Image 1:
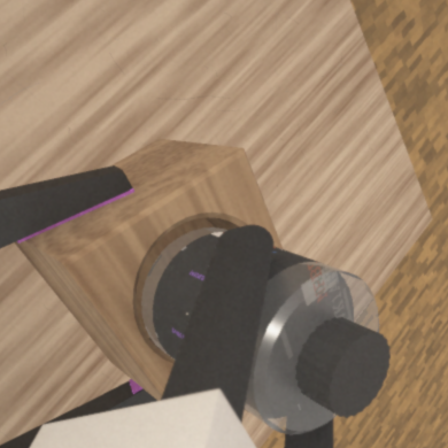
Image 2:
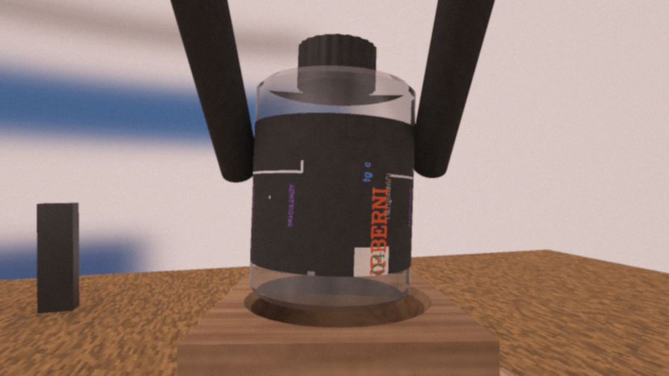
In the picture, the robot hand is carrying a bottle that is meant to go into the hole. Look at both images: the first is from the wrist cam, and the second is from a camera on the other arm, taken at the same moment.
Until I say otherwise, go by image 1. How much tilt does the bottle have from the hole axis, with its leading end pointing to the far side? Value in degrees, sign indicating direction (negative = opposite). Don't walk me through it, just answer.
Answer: -1

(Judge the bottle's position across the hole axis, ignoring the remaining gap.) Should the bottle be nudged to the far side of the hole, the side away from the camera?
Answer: Yes

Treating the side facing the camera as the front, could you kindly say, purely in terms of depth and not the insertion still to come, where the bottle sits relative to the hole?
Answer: In front of it

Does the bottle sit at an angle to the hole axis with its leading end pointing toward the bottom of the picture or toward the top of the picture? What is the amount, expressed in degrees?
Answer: Up, 1 degree
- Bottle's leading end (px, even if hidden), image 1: (204, 294)
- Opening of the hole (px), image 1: (210, 292)
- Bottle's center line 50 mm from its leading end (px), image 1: (302, 345)
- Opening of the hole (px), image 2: (337, 296)
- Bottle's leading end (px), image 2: (329, 290)
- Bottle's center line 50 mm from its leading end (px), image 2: (335, 122)
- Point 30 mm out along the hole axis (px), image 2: (337, 198)
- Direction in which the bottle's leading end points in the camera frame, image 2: [-0.03, 1.00, -0.02]
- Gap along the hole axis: 2.9 mm
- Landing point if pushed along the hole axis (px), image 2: (329, 299)
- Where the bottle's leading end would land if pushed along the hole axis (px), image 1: (199, 292)
